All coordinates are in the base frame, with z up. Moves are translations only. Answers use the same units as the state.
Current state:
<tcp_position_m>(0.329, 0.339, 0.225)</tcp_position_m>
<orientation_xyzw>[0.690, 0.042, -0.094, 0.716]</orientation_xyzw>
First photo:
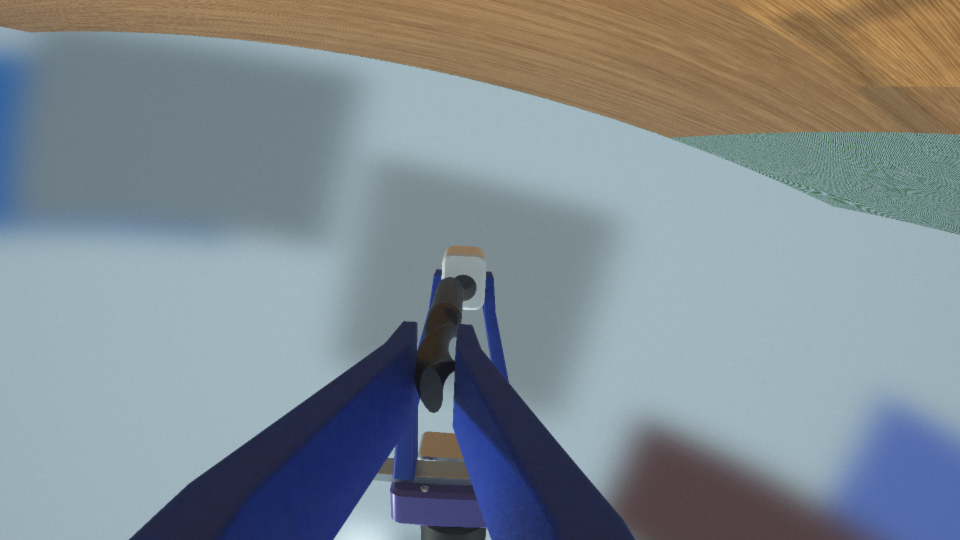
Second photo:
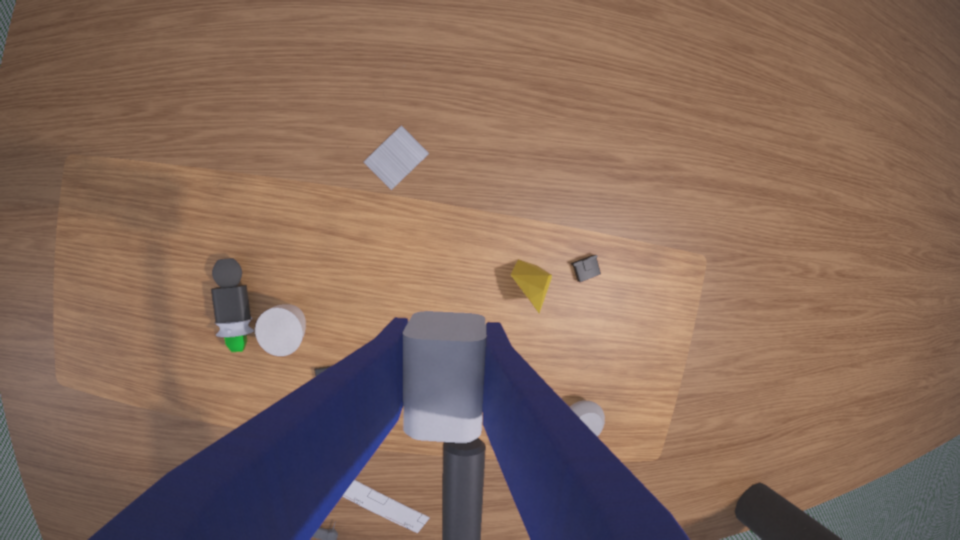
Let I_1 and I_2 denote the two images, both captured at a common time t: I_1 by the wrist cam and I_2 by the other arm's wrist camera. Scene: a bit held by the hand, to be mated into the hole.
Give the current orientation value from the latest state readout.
[0.690, 0.042, -0.094, 0.716]
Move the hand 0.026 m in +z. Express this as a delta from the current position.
(0.000, 0.000, 0.026)
